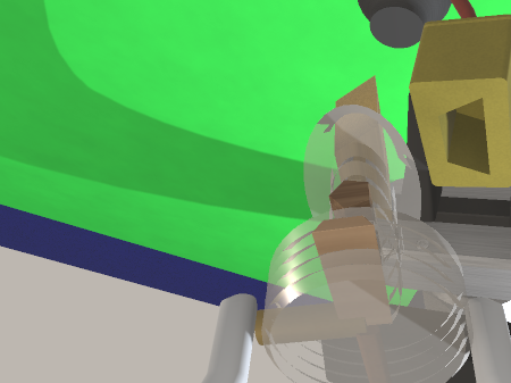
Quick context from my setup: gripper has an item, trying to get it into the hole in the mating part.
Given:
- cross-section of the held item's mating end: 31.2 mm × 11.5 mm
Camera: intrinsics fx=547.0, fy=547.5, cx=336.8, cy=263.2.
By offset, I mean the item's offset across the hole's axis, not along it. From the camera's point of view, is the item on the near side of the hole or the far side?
The near side.
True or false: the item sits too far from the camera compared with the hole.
False
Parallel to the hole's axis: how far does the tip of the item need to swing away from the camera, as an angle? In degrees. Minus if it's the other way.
-16
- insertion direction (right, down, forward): [0.24, -0.87, 0.43]
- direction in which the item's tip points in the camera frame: [0.02, -0.75, 0.66]
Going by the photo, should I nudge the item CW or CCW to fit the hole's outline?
Nudge it 5° CCW.
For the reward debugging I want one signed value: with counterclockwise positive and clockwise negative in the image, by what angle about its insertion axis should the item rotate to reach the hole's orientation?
5°
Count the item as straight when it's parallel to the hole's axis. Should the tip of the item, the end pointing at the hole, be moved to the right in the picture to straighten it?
Yes
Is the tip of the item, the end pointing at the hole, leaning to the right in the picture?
No
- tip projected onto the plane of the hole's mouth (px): [367, 105]
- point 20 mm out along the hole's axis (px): [454, 195]
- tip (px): [362, 125]
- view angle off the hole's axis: 50°
